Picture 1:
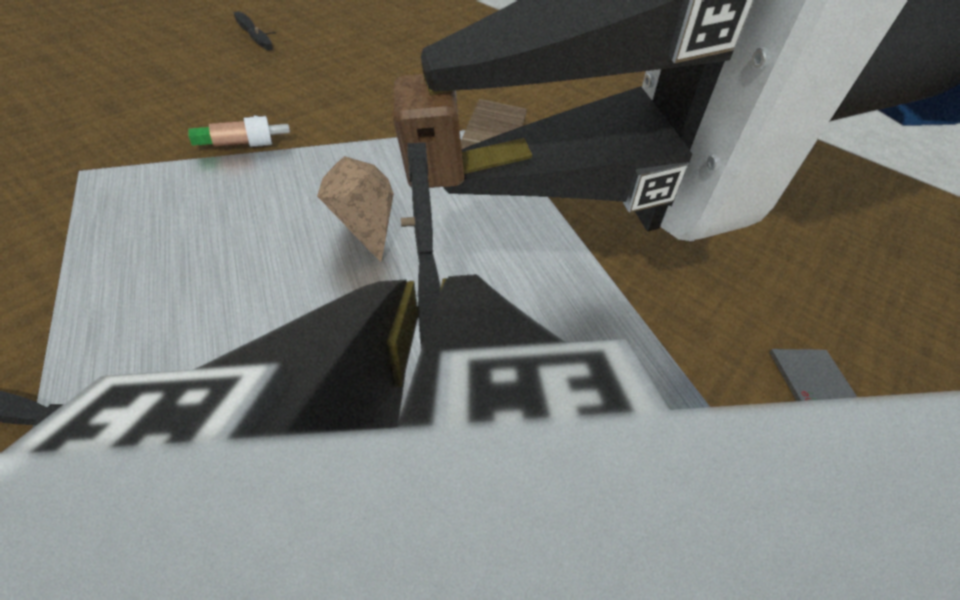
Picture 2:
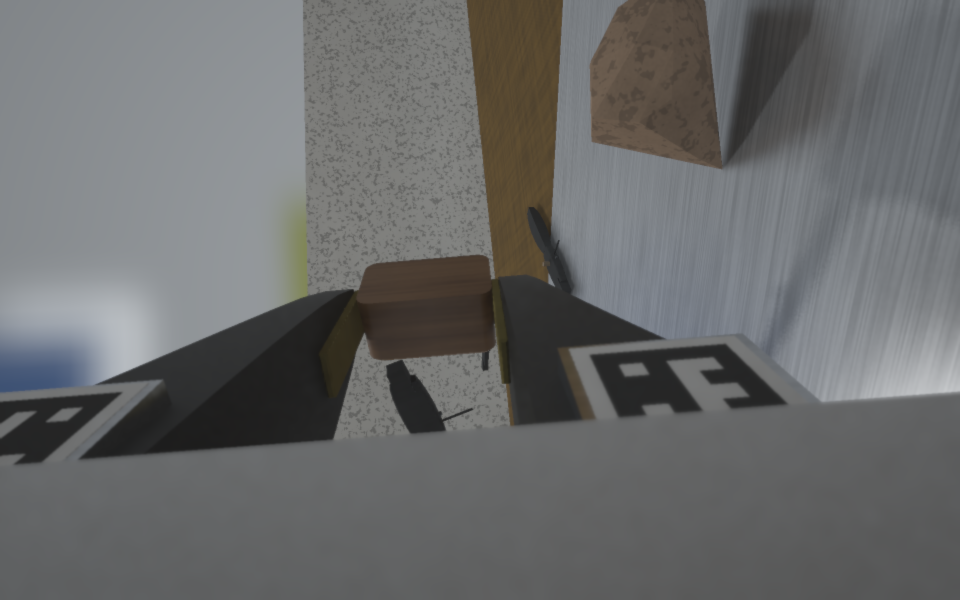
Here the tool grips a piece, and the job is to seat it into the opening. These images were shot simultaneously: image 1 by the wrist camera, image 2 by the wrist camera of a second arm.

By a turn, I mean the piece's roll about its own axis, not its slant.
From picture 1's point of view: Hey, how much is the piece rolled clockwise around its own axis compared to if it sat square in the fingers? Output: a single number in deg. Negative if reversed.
10
